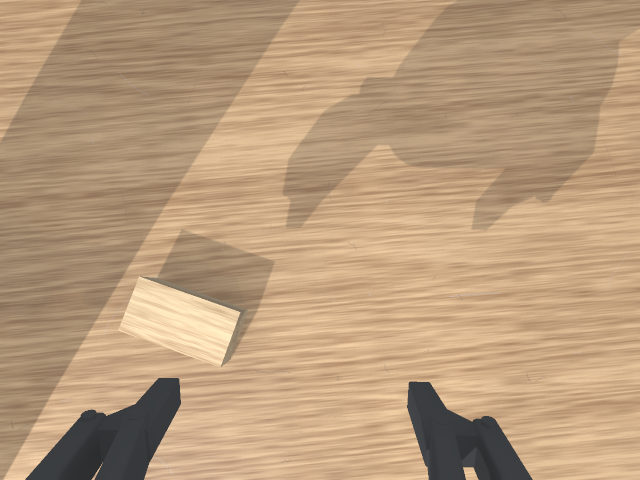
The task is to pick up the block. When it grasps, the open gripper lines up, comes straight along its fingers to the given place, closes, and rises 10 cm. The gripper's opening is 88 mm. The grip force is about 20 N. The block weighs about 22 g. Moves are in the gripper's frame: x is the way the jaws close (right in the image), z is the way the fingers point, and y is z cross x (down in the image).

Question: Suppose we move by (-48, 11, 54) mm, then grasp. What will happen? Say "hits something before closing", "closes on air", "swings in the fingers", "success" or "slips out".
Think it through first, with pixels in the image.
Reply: Open fingertips: (122, 348) and (293, 351)
Their height above the table: 16 mm
Way in: clear.
The fingers overlap it by 9 mm from their tips.
They meet a corner or a slope.
That's too steep for friction to hold.
Answer: slips out

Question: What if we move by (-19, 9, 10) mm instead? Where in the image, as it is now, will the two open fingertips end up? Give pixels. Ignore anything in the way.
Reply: (142, 396) and (355, 400)

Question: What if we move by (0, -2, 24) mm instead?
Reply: (197, 356) and (398, 359)

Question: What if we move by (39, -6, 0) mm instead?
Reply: (279, 380) and (509, 383)

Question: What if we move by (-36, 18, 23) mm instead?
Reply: (118, 396) and (314, 399)

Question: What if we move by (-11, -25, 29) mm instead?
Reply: (172, 302) and (373, 305)

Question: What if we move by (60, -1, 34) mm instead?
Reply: (332, 349) and (523, 352)

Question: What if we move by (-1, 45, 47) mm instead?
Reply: (212, 418) and (382, 420)
